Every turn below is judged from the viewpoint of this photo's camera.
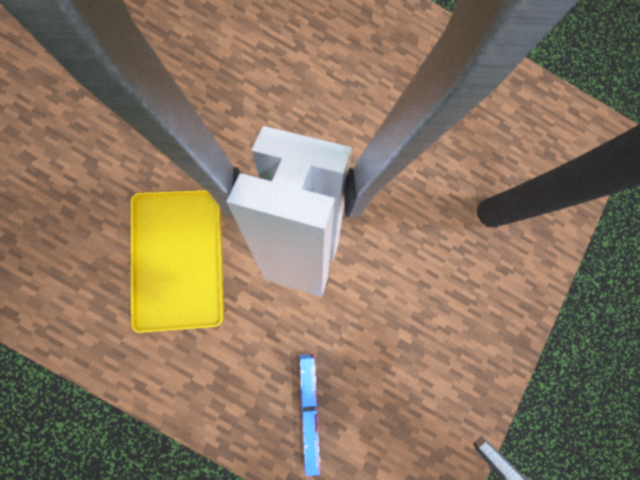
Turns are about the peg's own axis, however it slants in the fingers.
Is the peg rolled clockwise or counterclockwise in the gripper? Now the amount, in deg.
19° clockwise

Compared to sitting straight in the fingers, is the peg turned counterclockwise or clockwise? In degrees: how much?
19° clockwise
